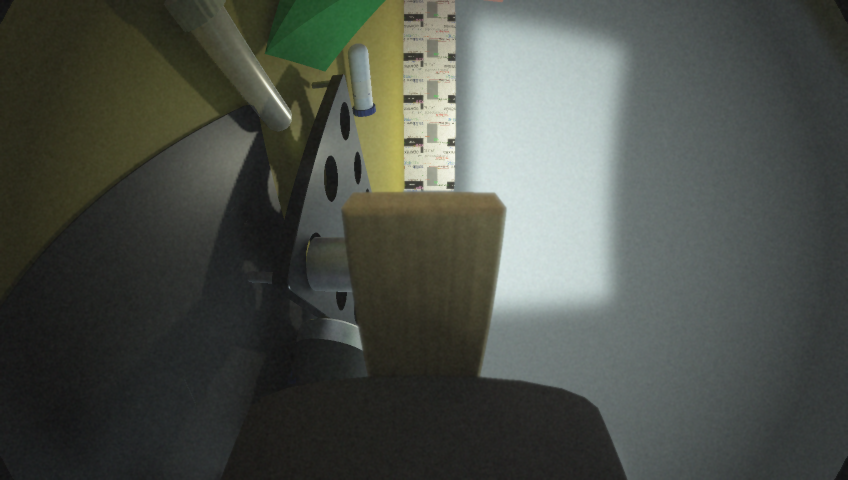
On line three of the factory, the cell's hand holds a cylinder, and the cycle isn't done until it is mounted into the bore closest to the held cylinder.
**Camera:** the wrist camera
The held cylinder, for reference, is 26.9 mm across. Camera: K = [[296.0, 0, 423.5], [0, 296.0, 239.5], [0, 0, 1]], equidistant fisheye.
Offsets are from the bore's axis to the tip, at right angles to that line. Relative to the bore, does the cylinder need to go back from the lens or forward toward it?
Back from the lens, 3.3 mm.
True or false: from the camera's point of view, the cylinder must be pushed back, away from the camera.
True
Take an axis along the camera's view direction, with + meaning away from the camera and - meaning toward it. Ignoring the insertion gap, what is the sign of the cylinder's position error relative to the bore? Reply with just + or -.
-
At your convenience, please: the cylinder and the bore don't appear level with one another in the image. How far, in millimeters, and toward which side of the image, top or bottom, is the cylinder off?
Toward the bottom, 2.1 mm
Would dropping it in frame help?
No
